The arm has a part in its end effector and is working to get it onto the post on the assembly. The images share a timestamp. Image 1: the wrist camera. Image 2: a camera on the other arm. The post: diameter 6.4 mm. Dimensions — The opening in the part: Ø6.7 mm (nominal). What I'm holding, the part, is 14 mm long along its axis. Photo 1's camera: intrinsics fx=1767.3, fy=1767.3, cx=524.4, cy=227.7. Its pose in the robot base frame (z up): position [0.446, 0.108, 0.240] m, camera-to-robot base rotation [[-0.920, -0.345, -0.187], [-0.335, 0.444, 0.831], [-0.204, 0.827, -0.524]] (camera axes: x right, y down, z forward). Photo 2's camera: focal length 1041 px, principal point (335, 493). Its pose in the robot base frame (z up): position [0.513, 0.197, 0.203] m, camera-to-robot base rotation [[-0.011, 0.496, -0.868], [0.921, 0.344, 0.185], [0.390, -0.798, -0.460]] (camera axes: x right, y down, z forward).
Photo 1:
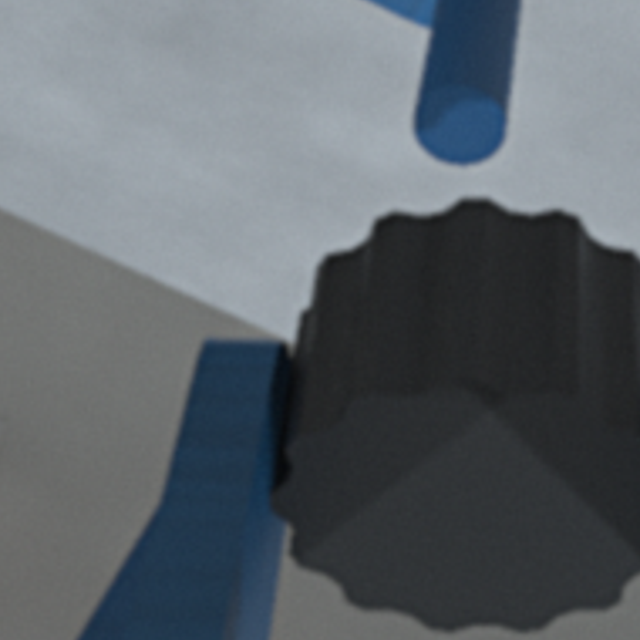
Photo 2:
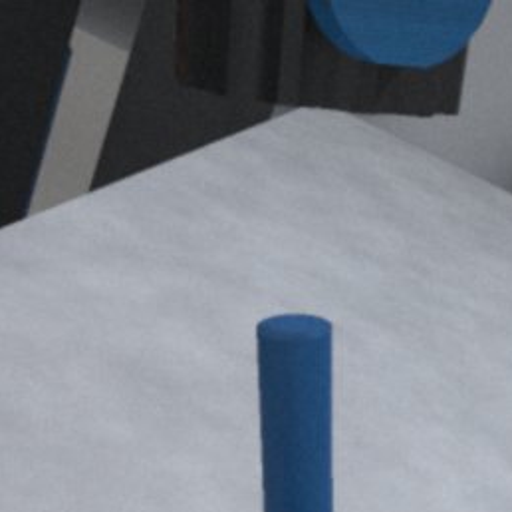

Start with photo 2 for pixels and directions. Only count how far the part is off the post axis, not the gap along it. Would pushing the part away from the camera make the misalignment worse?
Yes
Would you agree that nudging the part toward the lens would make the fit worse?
No
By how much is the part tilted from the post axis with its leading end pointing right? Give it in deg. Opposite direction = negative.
-6
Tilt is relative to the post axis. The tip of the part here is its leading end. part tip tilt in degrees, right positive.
-6
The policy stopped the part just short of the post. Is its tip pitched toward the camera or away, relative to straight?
Its tip is pitched toward the camera.
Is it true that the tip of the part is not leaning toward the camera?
No
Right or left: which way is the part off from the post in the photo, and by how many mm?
Right, 2.2 mm
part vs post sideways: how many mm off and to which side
2.2 mm, right
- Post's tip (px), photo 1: (459, 126)
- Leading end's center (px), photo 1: (486, 334)
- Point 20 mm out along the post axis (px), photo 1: (429, 312)
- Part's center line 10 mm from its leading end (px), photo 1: (478, 463)
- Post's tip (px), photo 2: (294, 326)
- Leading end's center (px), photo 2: (317, 95)
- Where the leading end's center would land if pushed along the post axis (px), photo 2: (319, 309)
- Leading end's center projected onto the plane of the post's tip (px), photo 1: (505, 170)
